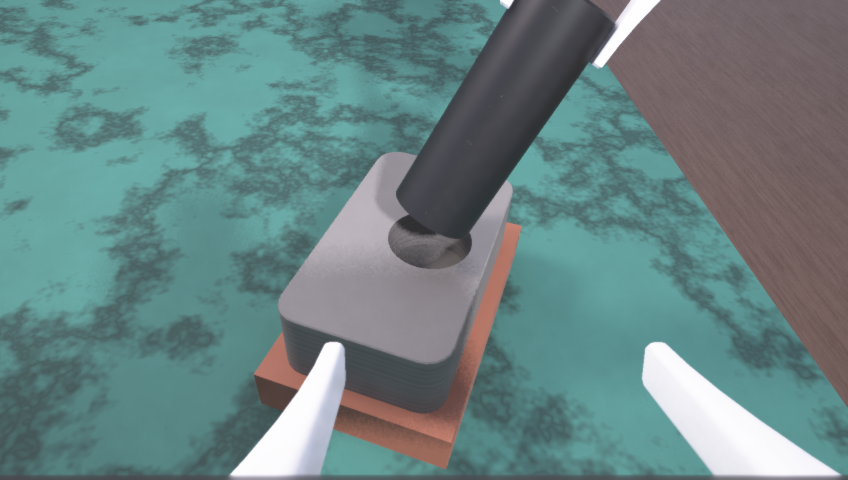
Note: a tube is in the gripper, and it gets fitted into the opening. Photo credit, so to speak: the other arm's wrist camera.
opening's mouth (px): (430, 238)
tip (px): (432, 212)
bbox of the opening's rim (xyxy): [388, 211, 471, 269]
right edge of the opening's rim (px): (472, 242)
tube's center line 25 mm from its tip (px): (465, 162)
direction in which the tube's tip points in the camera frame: [-0.50, 0.76, 0.42]
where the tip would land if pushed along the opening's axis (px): (429, 239)

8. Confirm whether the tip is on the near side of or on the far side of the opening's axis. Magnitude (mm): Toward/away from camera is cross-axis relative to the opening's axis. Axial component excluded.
0.3 mm to the near side

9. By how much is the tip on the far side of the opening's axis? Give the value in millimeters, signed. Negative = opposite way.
-0.3

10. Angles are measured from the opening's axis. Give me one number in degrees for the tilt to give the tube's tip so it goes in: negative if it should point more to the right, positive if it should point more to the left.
-26°

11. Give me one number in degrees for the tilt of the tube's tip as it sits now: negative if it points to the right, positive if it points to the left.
+26°

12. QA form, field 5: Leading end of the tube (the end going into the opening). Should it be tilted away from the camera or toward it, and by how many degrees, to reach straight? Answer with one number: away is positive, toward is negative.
16°

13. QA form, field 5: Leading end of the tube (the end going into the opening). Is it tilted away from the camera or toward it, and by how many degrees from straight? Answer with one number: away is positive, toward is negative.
-16°
